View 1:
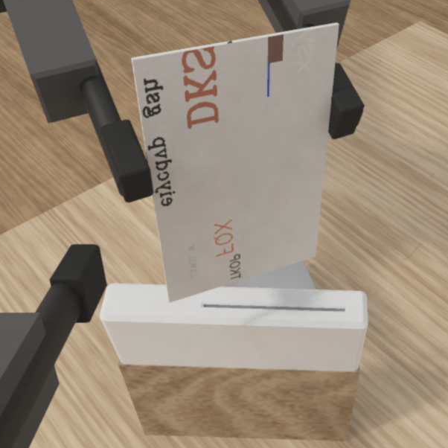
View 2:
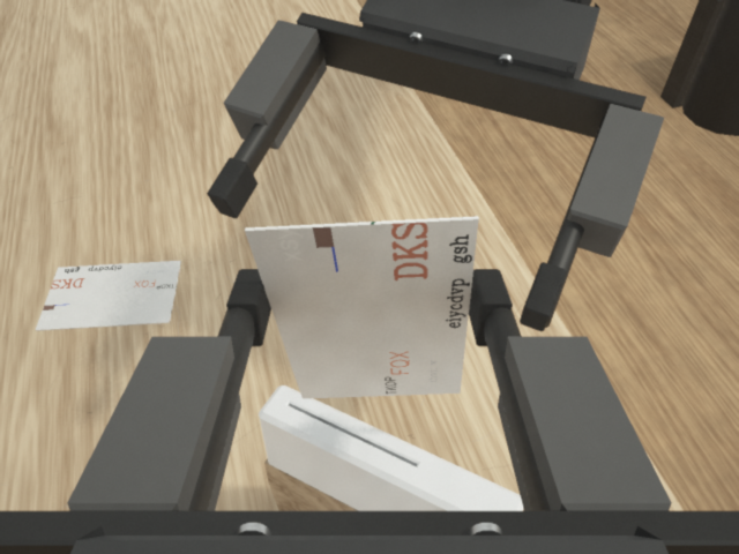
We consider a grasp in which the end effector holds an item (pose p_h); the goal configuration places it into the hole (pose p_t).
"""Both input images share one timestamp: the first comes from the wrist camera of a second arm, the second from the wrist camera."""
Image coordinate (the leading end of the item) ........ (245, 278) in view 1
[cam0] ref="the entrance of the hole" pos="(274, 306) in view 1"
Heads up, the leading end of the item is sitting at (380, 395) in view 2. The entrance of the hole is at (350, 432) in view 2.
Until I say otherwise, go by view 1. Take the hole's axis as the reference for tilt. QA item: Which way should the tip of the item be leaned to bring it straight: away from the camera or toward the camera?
The tip should be leaned 8° away from the camera.

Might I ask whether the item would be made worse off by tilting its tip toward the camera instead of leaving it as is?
Yes

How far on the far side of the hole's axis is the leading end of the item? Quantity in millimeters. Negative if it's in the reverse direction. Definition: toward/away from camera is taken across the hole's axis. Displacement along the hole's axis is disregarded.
-3.5

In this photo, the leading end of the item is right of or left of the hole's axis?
left

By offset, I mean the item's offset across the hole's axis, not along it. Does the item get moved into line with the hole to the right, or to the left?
right

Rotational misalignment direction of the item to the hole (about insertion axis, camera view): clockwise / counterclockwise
counterclockwise

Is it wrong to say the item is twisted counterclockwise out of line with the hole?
No

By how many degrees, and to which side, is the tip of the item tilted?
2° to the left

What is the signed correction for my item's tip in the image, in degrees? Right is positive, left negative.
2°
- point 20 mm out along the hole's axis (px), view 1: (273, 277)
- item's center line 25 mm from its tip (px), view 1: (244, 224)
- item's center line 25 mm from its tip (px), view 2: (376, 357)
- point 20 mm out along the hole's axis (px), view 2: (350, 402)
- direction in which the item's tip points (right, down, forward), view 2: [0.07, 0.61, 0.79]
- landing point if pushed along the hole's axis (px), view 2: (378, 433)
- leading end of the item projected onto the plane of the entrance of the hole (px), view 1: (248, 316)
